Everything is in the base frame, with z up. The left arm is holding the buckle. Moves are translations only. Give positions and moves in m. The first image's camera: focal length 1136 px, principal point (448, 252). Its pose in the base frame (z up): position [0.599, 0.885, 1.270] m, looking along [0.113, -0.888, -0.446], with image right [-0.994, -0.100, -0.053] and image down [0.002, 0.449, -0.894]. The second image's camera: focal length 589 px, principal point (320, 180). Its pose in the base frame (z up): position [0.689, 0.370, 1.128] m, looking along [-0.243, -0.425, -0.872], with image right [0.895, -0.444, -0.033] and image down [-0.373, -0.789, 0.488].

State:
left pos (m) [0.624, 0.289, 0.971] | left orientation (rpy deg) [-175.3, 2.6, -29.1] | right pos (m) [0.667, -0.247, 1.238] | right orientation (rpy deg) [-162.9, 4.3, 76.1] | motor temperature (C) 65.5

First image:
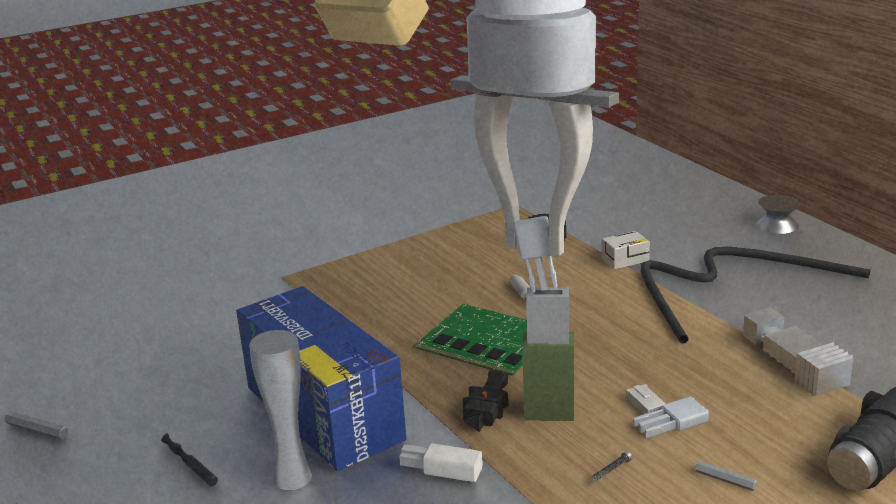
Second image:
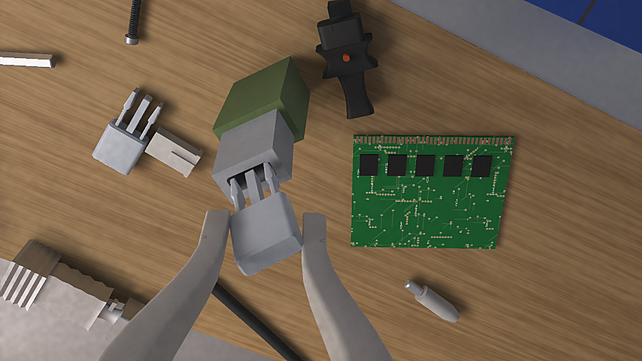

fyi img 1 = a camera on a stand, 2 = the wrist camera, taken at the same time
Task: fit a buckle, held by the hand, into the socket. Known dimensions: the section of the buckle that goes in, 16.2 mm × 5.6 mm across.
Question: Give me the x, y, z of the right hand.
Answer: [0.667, -0.247, 1.238]

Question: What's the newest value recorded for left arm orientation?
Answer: [-175.3, 2.6, -29.1]

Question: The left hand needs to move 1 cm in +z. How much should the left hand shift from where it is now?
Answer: [0.000, 0.000, 0.010]
